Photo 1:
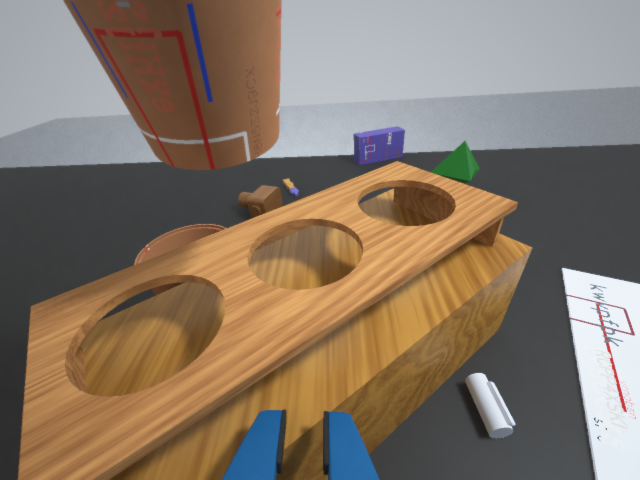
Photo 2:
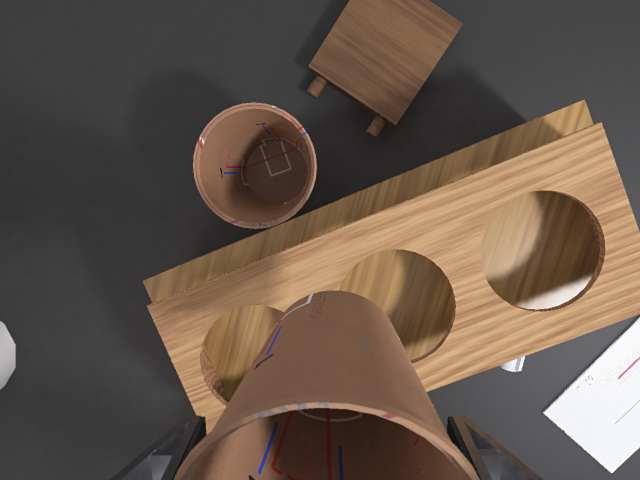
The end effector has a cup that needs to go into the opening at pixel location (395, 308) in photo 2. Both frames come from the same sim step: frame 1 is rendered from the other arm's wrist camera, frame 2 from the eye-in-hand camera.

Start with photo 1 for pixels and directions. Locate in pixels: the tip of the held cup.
(217, 136)

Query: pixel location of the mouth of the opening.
(305, 248)

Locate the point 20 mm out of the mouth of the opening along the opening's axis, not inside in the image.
(300, 210)

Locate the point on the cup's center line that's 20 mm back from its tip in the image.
(200, 70)

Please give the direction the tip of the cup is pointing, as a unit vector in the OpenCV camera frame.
[0.01, 0.70, 0.71]

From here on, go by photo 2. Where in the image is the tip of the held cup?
(334, 348)

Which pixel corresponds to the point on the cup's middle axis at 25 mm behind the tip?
(332, 393)

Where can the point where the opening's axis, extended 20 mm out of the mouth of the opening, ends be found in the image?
(400, 320)

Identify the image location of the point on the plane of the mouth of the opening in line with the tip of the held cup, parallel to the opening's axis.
(338, 308)

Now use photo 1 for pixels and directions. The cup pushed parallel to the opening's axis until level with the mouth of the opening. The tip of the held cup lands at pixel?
(250, 260)

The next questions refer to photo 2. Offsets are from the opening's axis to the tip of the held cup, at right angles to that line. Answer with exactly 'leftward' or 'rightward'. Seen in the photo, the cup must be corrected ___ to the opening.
rightward

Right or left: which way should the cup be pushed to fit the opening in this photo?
It should be pushed to the right.

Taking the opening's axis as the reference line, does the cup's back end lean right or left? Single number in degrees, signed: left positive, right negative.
-1

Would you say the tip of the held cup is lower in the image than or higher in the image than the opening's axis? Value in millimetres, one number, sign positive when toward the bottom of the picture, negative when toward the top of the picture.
0.5

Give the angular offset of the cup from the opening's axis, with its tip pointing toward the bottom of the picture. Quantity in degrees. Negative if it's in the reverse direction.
-11

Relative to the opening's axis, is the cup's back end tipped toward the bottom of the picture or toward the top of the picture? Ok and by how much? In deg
11 degrees down

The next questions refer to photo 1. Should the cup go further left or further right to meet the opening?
right
